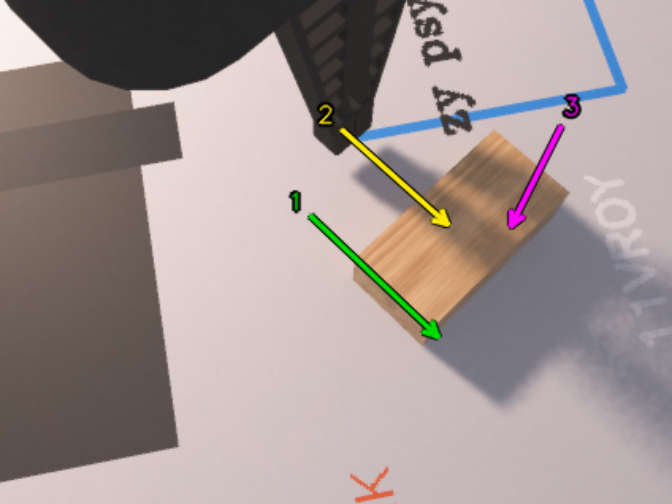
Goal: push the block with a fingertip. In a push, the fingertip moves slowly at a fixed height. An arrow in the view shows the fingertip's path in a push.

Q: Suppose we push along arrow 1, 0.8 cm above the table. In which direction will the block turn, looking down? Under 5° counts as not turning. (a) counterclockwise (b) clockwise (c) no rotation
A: a
